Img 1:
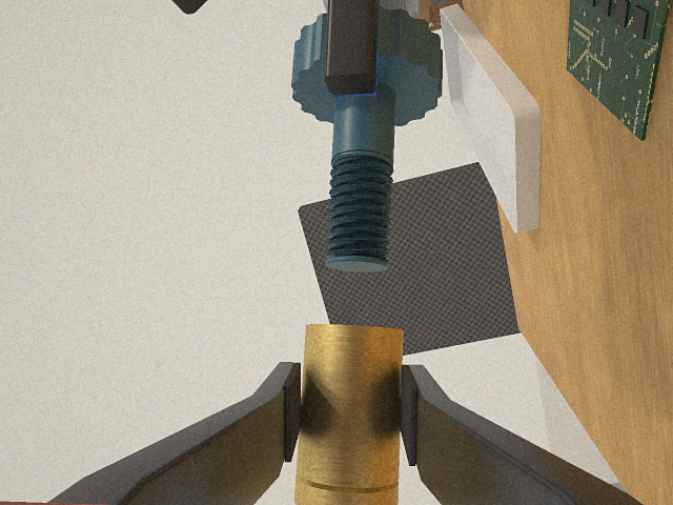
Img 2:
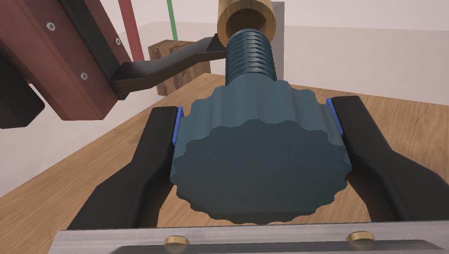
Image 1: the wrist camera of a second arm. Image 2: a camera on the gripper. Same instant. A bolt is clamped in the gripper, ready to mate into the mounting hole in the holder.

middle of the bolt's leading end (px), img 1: (357, 267)
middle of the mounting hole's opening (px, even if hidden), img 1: (354, 327)
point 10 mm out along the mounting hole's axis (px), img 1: (355, 293)
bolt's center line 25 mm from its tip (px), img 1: (361, 187)
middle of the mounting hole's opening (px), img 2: (246, 29)
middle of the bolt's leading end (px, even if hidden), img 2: (248, 48)
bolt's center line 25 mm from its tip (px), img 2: (250, 82)
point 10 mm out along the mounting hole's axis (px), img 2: (247, 39)
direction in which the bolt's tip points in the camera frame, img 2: [0.02, -0.71, 0.71]
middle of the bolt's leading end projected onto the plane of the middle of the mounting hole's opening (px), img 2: (246, 29)
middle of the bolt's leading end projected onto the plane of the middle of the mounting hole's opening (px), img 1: (354, 327)
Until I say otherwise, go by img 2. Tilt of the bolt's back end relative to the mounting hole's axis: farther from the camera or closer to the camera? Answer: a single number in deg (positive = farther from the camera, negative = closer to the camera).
0
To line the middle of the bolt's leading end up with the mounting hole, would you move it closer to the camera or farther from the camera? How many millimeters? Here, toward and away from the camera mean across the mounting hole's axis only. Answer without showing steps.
0.0 mm
